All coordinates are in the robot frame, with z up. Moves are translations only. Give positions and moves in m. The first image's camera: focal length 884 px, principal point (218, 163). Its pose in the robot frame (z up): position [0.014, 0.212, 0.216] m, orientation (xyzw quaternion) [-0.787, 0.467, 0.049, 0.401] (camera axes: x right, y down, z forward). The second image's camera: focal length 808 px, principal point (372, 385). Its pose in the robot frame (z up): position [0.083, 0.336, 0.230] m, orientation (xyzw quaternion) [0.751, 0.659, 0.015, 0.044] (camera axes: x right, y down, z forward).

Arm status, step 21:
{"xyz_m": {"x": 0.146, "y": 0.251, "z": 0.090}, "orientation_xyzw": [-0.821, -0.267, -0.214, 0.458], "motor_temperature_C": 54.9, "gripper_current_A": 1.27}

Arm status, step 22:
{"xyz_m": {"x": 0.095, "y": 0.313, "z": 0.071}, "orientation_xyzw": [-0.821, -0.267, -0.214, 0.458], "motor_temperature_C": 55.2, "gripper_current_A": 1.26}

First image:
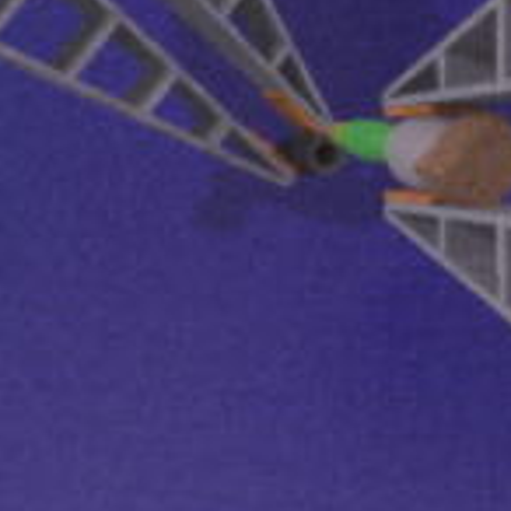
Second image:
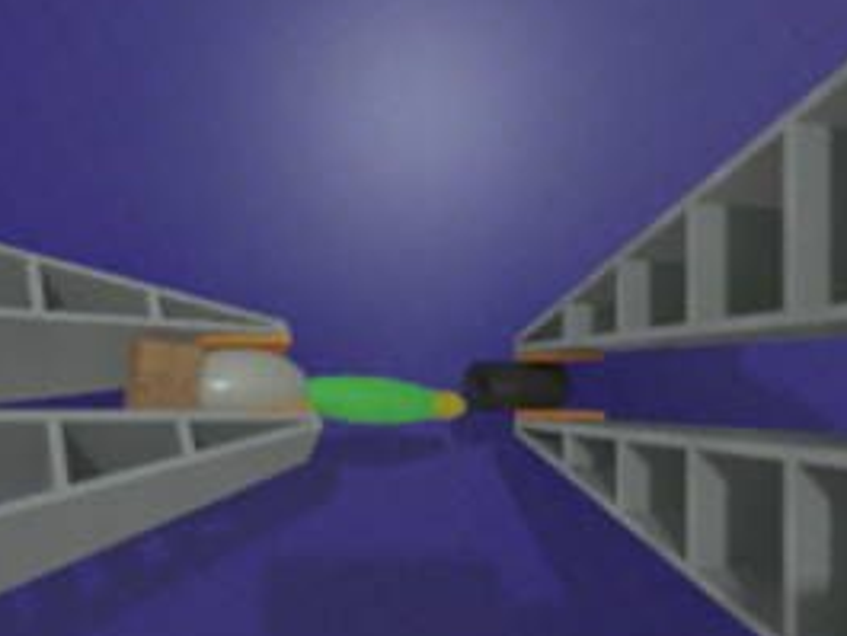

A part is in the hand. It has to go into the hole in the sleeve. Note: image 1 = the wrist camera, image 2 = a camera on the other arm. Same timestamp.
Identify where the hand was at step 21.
{"x": 0.146, "y": 0.251, "z": 0.090}

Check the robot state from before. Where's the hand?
{"x": 0.095, "y": 0.313, "z": 0.071}

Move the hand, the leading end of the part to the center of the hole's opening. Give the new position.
{"x": 0.092, "y": 0.317, "z": 0.064}
